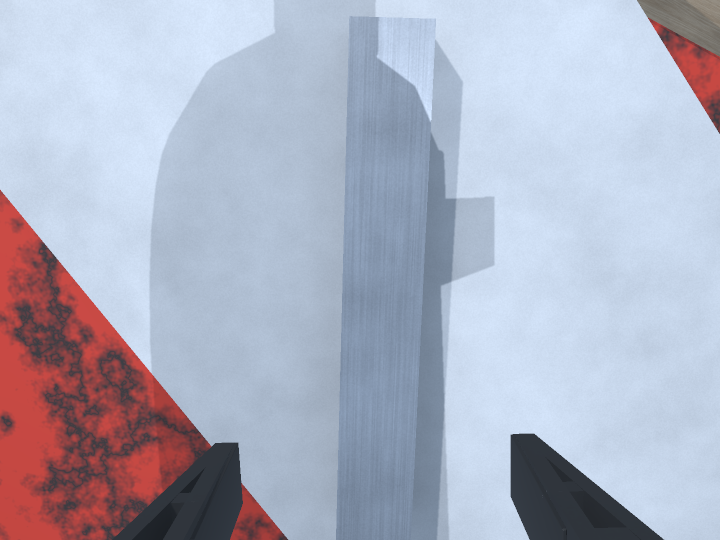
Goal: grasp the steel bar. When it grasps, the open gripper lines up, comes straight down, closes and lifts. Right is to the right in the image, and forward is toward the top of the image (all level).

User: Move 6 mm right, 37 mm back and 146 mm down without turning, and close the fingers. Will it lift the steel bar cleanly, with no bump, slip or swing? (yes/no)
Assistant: no
